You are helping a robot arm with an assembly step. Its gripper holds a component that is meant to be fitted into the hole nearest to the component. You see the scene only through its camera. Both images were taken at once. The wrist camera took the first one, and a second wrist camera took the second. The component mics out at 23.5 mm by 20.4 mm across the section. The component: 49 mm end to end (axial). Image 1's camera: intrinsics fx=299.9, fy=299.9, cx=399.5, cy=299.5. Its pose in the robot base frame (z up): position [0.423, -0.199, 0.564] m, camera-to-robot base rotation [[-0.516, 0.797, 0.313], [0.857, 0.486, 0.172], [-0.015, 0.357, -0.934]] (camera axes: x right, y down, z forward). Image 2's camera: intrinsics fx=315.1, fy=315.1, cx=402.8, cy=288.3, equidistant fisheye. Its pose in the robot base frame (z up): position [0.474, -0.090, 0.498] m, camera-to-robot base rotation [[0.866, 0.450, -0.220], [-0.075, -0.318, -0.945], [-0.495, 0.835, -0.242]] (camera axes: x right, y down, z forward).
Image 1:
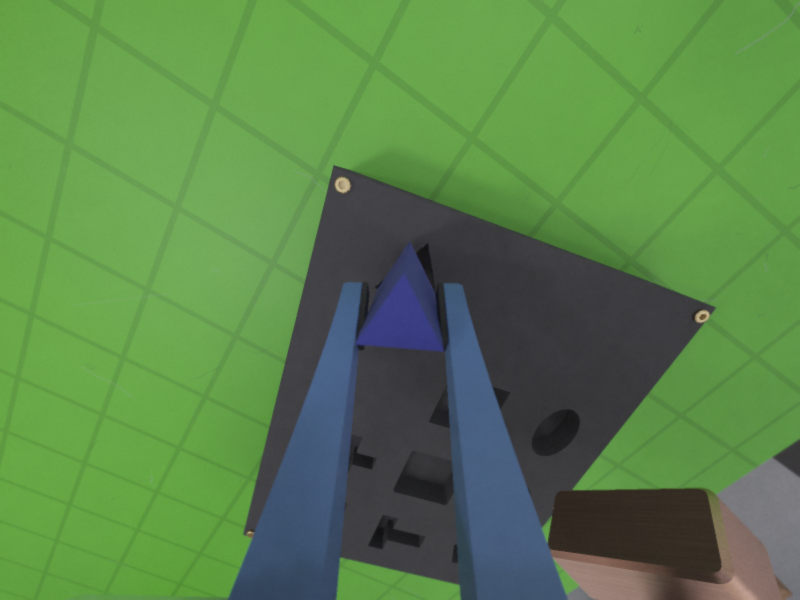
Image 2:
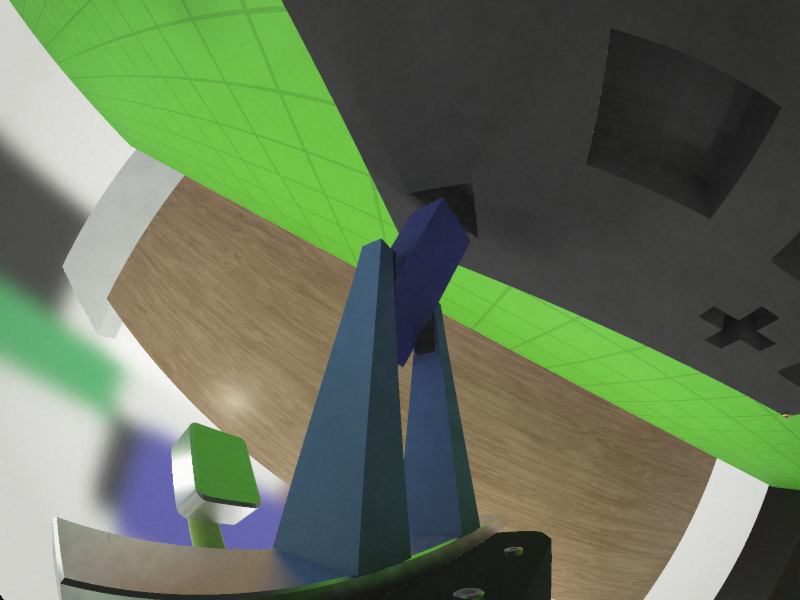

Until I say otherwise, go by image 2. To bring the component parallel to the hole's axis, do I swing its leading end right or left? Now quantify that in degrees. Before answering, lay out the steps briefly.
Leading end at [441, 217]
30 mm back along its center line: [397, 294]
If it were straight, that would be at [396, 293]
The difference has a component of 2.0 px right
At about 3.26 px/mm, that's 2.0 / 3.26 = 0.6 mm
Its back end leans asin(0.6 / 30) = 1° that way, so its leading end points left
=> Right, 1°

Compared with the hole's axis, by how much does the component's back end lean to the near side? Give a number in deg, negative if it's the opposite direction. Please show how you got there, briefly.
If it were straight, the component would be seen about 61° from end-on
It's seen about 64° from end-on
Its back end leans 64 - 61 = 3° to the far side, so its leading end points to the near side
=> -3

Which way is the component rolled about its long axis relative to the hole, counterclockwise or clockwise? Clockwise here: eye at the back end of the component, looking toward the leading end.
Counterclockwise

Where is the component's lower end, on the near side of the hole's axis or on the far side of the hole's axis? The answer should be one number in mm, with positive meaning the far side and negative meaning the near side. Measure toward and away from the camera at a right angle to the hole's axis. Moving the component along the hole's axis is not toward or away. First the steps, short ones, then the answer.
Image 2: leading end at [441, 217], hole at [451, 206]
Image 1: leading end at [407, 274], hole at [413, 281]
Let g be the gap along the axis, d the offset away from image 2's camera, and s the offset to the right in image 2
s ≈ -1.0 mm
In image 2 it looks 5.0 mm out along the axis: 0.85 g + 0.52 d = 5.0
In image 1 it looks -3.0 mm out along the axis: 0.3 g - 0.73 d + 0.61 s = -3.0
Solving: g = 3.1 mm, d = 4.5 mm
=> 4.5
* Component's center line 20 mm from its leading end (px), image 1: [405, 289]
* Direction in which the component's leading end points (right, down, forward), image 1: [0.06, -0.34, 0.94]
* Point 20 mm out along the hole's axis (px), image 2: [422, 255]
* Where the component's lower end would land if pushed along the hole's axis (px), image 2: [445, 211]
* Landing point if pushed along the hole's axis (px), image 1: [407, 272]
